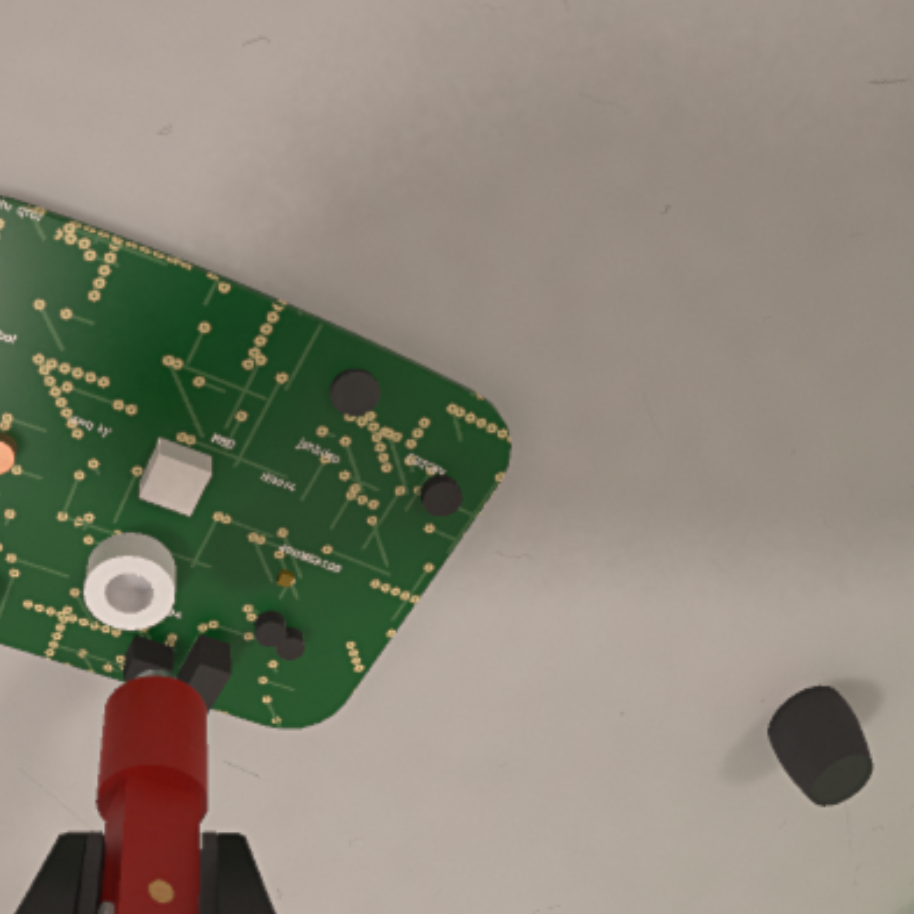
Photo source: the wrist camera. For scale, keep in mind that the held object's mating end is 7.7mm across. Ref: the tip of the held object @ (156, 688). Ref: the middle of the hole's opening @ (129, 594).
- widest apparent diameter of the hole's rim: 49 px
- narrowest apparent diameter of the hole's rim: 39 px
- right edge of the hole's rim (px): (153, 595)
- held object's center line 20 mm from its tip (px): (152, 784)
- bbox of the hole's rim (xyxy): [104, 573, 153, 613]
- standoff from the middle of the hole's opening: 19.0 mm
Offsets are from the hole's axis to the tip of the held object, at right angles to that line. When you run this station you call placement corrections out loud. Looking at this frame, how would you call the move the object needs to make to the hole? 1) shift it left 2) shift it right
1
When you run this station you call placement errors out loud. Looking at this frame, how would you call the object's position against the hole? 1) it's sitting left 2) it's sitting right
2
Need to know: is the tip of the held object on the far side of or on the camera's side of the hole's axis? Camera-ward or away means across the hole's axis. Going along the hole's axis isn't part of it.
far side
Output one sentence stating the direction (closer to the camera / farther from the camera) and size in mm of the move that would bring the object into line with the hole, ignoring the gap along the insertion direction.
Move it 3.5 mm closer to the camera.
